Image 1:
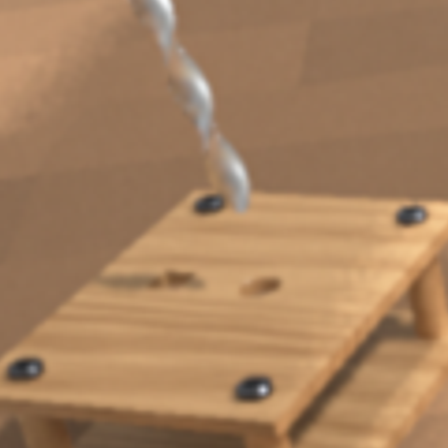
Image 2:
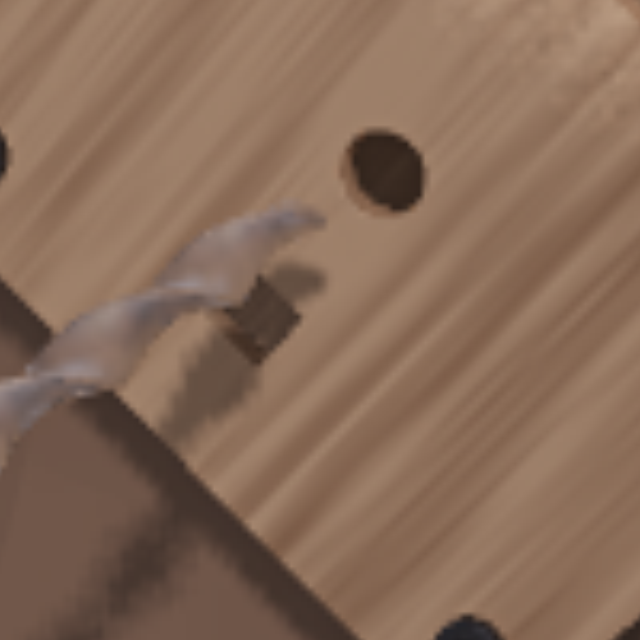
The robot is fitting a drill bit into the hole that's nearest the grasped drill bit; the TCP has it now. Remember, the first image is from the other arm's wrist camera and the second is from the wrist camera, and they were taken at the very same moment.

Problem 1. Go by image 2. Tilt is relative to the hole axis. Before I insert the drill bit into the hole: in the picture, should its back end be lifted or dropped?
Lifted
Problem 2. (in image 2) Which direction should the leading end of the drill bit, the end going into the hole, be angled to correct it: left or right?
left
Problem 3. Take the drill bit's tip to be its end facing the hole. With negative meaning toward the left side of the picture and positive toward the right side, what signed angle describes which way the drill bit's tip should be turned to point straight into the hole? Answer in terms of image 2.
-9.6°
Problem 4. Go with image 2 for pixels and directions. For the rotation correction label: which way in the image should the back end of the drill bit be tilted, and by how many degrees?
Right, 9.6°
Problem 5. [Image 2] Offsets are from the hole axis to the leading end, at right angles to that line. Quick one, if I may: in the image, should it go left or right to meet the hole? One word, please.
right
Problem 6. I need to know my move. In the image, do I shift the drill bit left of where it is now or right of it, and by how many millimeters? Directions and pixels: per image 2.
Right of it, 0.9 mm
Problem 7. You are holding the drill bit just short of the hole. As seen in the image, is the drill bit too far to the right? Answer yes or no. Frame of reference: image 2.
No
